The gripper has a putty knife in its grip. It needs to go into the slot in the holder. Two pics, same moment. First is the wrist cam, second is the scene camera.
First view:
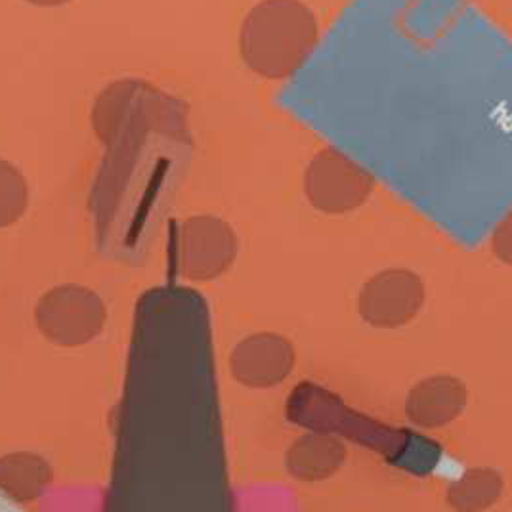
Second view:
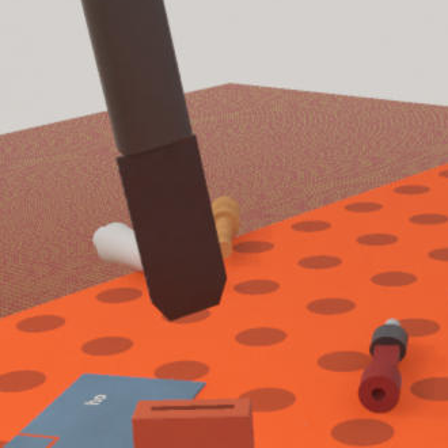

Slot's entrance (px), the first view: (146, 203)
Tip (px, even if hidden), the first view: (172, 262)
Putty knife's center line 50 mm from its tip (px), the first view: (171, 333)
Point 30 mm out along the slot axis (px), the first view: (155, 250)
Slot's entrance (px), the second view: (192, 407)
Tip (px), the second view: (194, 312)
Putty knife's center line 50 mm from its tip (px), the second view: (160, 164)
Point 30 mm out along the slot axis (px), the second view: (186, 315)
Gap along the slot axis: 29 mm
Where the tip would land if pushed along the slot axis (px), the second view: (200, 400)
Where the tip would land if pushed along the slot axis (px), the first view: (161, 216)

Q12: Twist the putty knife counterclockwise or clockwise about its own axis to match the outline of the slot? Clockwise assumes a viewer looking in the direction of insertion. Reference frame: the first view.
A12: Clockwise

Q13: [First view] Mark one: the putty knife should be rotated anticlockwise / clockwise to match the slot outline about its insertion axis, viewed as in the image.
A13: clockwise

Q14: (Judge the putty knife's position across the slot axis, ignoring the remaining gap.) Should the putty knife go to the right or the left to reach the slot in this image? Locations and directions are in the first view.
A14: The left

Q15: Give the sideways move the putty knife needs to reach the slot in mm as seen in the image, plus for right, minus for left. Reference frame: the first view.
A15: -3 mm

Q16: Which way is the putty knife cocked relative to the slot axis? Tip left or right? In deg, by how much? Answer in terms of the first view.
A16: Right, 4°

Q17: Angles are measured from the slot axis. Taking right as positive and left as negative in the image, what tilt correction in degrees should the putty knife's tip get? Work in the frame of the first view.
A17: -4°

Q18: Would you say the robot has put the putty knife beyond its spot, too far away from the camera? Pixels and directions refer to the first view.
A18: Yes

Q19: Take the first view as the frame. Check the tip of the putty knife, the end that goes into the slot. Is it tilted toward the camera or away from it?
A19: Away from it

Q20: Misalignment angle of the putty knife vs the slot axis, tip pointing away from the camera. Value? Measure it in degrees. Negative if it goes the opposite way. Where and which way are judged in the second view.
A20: 8

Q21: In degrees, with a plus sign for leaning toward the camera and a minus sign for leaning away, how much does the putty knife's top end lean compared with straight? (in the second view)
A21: +8°
